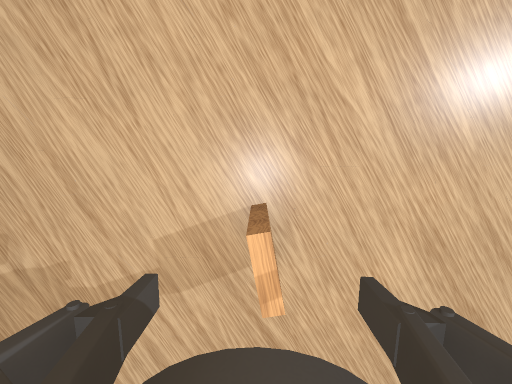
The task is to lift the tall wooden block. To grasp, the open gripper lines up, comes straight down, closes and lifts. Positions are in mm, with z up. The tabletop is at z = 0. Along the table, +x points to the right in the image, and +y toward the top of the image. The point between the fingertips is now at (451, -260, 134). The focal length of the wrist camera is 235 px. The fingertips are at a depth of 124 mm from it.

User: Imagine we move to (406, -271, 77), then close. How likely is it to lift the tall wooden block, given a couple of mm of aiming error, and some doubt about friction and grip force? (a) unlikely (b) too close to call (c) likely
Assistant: a

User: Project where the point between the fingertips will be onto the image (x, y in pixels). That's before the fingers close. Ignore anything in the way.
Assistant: (200, 262)
